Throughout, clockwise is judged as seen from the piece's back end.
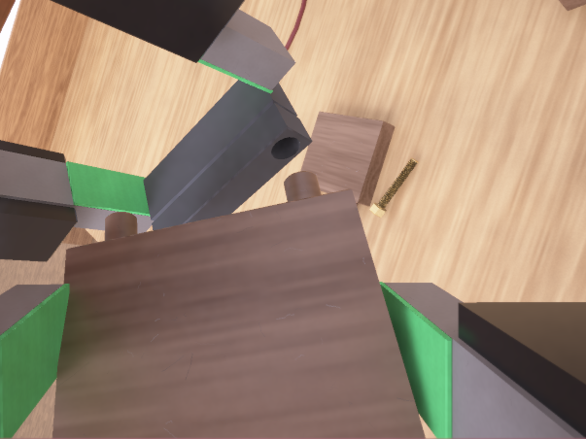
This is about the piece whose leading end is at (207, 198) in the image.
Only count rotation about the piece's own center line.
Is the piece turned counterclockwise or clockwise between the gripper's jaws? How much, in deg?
counterclockwise, 13.6°
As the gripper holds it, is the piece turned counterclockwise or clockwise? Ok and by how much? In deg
counterclockwise, 13.6°
